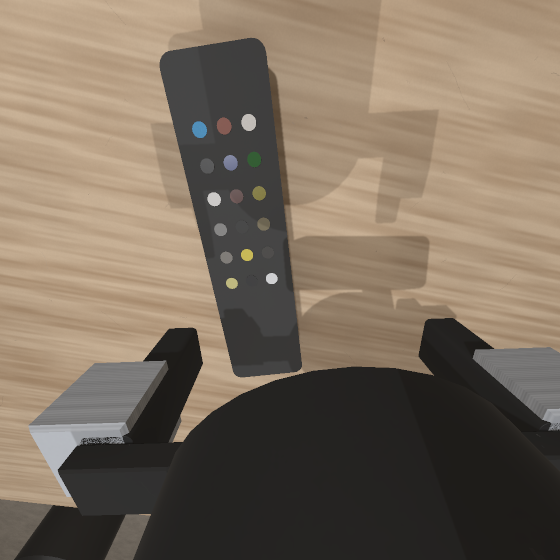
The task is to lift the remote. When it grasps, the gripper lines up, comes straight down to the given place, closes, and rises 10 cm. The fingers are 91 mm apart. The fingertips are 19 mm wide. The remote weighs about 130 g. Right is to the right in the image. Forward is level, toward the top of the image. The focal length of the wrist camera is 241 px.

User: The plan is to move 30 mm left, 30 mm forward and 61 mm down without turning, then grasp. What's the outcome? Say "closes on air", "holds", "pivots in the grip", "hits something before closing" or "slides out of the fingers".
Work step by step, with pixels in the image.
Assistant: Open fingertips: (175, 245) and (326, 238)
Their height above the table: 9 mm
Way in: clear.
The fingers overlap it by 10 mm from their tips.
Width at the pads: 49 mm
Once gripped, the pads press on it about 5° from head-on.
Weight: about 130 g
Center of mass: (248, 244), 1 mm horizontally from the middle of where it's gripped
The pads can hold that.
Answer: holds
